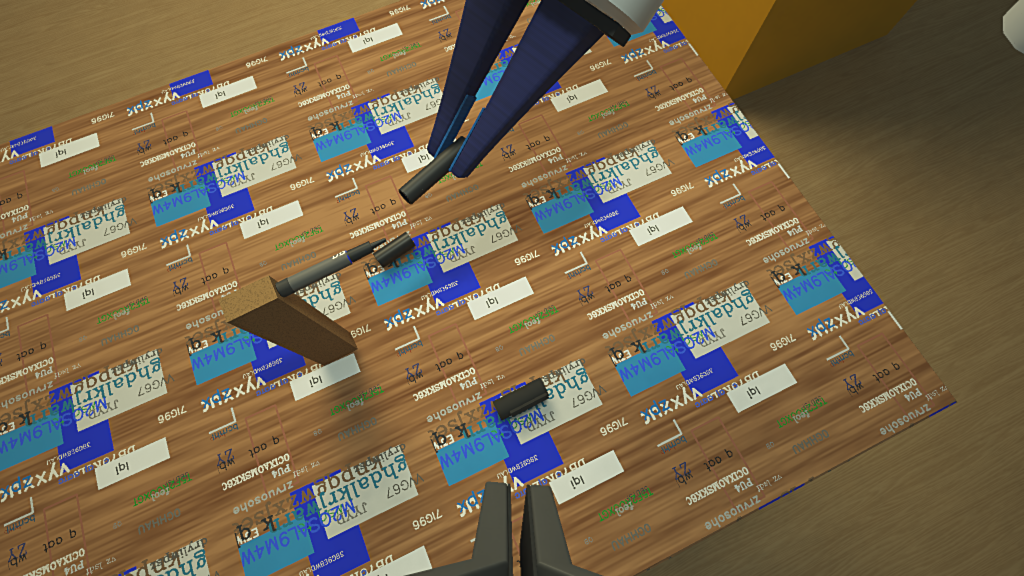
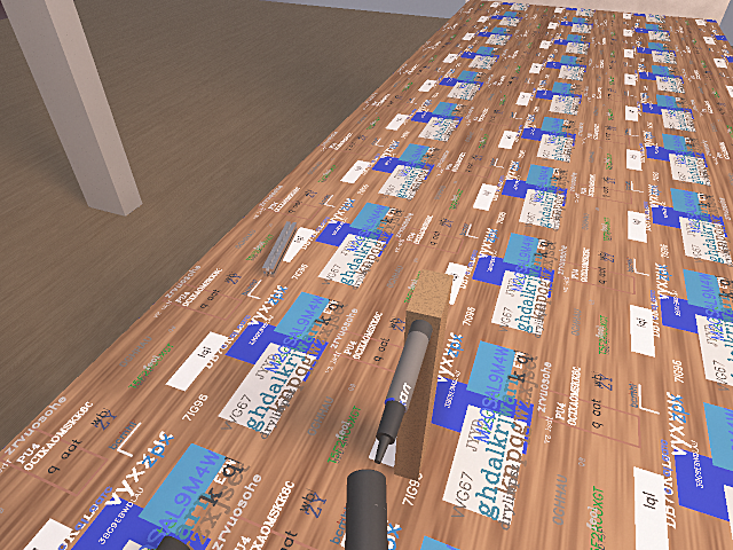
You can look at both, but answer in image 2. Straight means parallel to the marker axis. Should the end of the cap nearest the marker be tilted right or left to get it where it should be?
right
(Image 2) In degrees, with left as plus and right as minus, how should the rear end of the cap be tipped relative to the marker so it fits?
+18°
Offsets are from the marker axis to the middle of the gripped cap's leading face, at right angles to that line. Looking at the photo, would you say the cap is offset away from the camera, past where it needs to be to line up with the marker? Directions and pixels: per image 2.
No
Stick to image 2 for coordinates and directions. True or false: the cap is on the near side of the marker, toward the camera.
True
